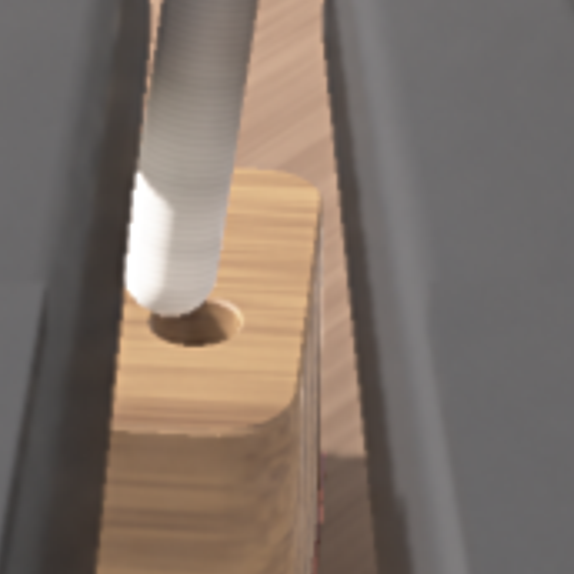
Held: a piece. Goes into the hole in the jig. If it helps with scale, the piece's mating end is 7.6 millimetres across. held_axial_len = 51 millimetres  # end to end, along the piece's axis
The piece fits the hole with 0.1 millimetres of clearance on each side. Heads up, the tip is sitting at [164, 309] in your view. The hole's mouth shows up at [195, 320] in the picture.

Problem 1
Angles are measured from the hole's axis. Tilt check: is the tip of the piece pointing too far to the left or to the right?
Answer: left
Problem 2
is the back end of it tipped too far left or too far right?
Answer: right
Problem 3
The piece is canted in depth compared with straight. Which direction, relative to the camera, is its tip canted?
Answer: Toward the camera
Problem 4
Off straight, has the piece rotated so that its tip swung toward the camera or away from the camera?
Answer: Toward the camera
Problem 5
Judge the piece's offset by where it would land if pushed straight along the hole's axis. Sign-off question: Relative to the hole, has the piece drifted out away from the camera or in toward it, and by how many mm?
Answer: In toward the camera, 12.7 mm
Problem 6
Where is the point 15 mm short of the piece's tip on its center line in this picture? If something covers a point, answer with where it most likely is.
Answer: [189, 139]
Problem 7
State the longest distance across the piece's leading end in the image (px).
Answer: 42
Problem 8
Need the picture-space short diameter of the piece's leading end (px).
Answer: 18
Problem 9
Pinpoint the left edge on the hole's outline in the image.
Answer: [151, 321]
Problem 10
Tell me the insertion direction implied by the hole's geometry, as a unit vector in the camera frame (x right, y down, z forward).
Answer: [0.00, 0.93, 0.36]
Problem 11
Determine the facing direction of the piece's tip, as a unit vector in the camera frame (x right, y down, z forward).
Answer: [-0.14, 0.96, 0.26]
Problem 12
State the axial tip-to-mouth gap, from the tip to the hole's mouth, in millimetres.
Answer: 8.9
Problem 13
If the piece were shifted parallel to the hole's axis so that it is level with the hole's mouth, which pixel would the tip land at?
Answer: [166, 402]
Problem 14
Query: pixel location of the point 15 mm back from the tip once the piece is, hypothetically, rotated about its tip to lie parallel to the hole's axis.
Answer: [162, 145]
